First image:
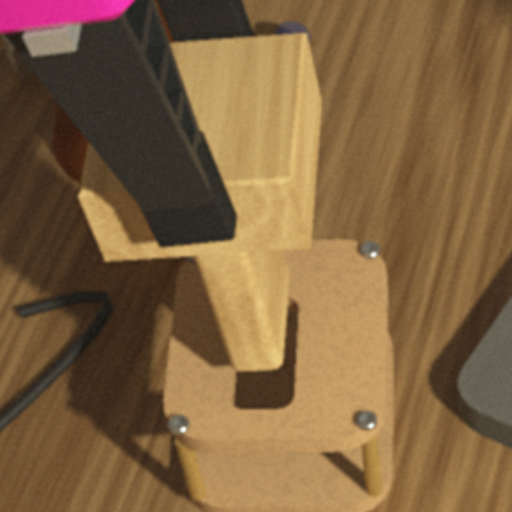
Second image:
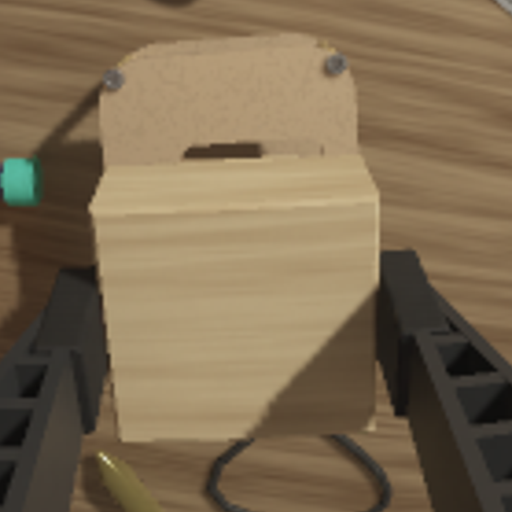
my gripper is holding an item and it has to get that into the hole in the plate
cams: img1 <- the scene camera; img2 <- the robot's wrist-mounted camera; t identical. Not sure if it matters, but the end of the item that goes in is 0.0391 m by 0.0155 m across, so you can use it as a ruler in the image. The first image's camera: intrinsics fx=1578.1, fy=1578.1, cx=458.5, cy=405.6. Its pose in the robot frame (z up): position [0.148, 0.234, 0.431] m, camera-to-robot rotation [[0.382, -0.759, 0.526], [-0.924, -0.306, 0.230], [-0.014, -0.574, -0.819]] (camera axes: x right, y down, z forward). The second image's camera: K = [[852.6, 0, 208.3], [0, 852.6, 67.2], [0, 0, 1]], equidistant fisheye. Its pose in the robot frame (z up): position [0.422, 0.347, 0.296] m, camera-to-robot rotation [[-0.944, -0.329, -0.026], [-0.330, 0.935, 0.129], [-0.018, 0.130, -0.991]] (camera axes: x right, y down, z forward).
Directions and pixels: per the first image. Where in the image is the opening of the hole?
(265, 352)
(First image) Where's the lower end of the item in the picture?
(261, 318)
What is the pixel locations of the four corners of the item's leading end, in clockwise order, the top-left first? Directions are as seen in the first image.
(241, 271), (290, 268), (282, 368), (230, 371)
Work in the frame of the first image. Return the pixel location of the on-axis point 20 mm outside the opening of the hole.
(257, 311)
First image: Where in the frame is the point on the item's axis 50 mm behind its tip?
(225, 206)
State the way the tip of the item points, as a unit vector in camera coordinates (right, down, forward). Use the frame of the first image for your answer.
[0.10, 0.58, 0.81]
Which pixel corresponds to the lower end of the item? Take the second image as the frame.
(237, 183)
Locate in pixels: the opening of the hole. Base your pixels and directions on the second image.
(253, 172)
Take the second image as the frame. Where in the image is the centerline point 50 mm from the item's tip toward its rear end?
(238, 255)
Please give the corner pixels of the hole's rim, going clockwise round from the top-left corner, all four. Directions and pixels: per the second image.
(179, 146), (322, 136), (325, 198), (184, 208)
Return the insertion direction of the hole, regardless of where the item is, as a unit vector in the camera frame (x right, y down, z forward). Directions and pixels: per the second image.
[0.02, -0.13, 0.99]
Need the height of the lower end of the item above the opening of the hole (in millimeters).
10.1 mm
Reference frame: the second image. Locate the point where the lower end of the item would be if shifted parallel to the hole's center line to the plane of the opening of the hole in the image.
(236, 175)
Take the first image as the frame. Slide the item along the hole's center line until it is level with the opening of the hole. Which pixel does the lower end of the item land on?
(265, 339)
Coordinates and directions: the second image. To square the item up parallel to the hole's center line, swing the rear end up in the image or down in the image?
Up
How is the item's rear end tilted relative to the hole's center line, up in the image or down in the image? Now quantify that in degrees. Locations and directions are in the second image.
Down, 4.7 deg
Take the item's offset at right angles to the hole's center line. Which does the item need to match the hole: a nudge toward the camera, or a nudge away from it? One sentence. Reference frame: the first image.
It needs a nudge toward the camera.
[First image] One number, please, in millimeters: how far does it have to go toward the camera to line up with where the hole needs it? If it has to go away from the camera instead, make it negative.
+5.0 mm
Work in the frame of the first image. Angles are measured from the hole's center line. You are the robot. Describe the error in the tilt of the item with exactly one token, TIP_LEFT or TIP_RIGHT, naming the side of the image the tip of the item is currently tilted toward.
TIP_RIGHT
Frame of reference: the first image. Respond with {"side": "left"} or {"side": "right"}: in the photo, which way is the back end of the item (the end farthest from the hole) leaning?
{"side": "left"}
